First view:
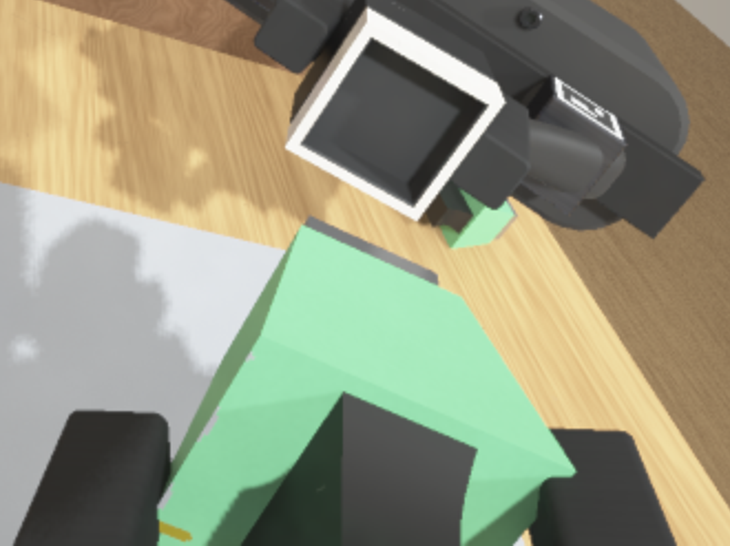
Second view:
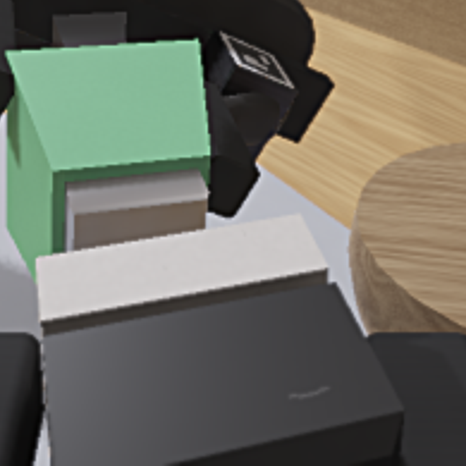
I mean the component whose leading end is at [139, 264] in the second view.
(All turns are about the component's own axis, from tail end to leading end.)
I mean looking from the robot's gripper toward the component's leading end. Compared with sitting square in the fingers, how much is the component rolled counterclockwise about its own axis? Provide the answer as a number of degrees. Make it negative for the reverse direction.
-27
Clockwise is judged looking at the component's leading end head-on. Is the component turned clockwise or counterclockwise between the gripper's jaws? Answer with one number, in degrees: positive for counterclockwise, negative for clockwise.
27
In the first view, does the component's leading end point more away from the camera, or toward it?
Away
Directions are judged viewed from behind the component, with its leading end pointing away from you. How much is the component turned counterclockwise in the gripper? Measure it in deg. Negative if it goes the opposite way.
-27
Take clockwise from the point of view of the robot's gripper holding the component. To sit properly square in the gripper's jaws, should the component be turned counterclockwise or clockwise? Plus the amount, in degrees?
Counterclockwise, 27 deg
